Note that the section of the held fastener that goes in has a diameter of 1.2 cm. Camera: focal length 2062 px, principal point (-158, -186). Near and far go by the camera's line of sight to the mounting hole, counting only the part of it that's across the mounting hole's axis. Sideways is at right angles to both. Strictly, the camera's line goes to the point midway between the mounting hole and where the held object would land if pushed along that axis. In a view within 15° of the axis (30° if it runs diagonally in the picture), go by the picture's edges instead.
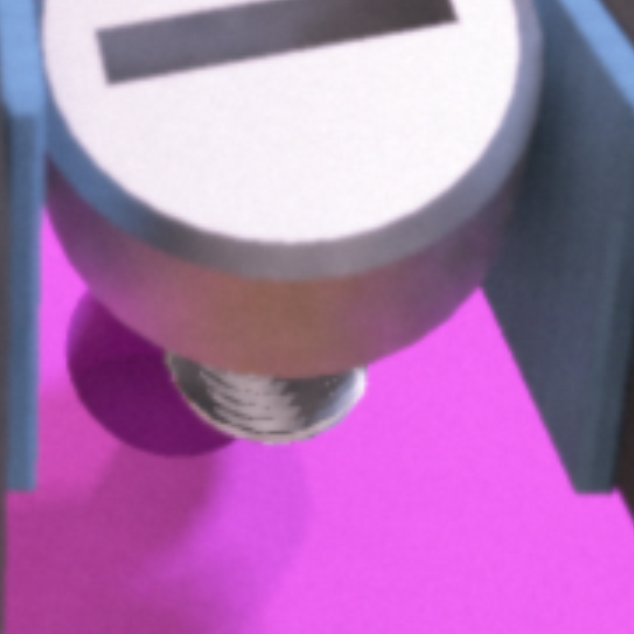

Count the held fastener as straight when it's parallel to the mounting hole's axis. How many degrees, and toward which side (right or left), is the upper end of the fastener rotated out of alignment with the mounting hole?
7.0° to the left
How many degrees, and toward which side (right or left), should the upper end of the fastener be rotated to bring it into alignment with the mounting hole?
7.0° to the right
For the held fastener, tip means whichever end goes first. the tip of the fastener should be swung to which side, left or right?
left
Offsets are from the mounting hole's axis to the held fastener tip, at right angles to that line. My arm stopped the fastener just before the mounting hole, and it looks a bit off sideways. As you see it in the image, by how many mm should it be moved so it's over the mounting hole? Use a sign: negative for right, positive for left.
+5.3 mm
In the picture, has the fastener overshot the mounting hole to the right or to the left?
It has overshot to the right.
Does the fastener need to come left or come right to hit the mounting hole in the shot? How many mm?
Left, 5.3 mm
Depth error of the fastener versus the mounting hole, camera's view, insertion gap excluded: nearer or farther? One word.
nearer
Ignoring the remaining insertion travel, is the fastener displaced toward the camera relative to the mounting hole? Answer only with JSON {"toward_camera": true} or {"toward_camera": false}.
{"toward_camera": true}
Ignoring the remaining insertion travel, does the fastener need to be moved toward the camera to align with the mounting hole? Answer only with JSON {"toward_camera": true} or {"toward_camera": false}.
{"toward_camera": false}
